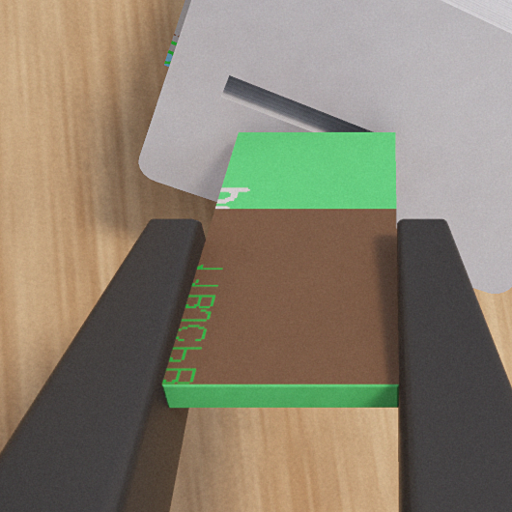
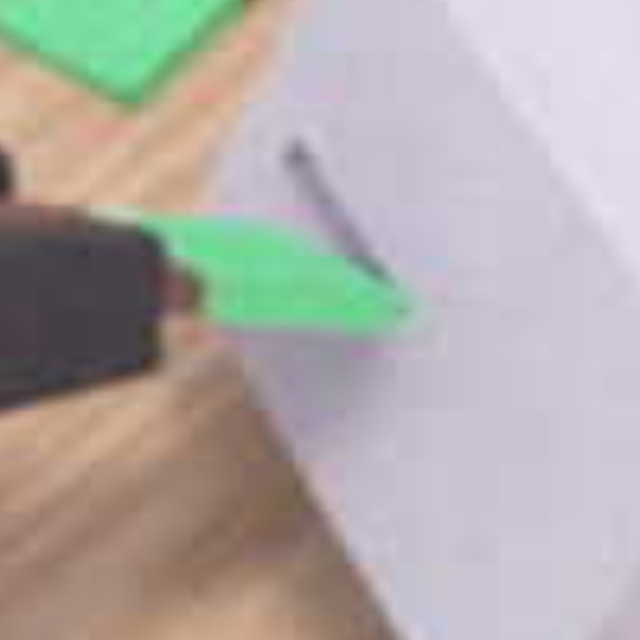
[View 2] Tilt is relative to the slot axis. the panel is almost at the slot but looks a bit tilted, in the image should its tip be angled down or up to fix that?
its tip should be angled up.

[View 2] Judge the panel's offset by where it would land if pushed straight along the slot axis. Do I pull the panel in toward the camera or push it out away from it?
Push it out away from the camera, 1.5 mm.

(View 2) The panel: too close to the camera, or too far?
Too close

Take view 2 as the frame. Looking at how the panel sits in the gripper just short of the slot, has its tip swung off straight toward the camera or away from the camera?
Its tip has swung 2.7° toward the camera.

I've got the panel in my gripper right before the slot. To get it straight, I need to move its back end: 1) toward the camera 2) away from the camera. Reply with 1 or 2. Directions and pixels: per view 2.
1

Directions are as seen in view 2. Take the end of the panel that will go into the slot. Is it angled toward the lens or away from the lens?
Toward the lens

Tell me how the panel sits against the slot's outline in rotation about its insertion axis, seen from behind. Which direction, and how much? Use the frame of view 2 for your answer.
Counterclockwise, 26.2 degrees

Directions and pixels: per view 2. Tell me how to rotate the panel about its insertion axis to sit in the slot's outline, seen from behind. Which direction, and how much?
Clockwise, 26.2 degrees

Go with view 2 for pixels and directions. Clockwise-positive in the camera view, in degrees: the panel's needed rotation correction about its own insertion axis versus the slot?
26.2°

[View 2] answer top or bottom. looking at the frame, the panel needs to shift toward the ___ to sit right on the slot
top
